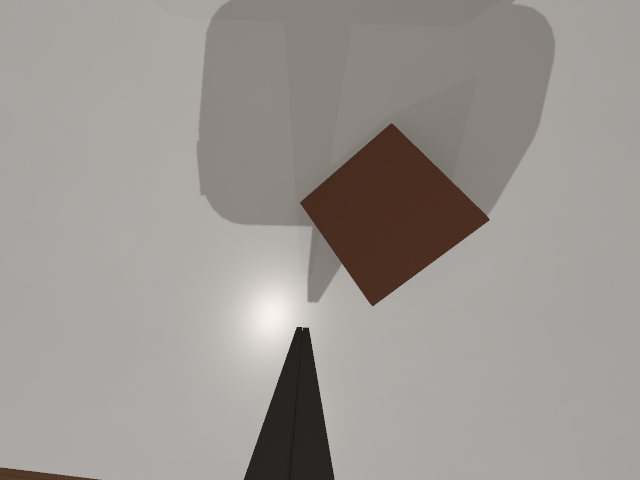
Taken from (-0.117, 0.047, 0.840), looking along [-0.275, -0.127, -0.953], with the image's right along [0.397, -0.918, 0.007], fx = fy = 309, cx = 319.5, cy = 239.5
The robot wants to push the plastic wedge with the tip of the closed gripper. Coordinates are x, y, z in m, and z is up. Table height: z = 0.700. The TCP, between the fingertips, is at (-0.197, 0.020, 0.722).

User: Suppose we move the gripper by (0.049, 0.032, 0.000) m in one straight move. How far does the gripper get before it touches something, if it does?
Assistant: All the way
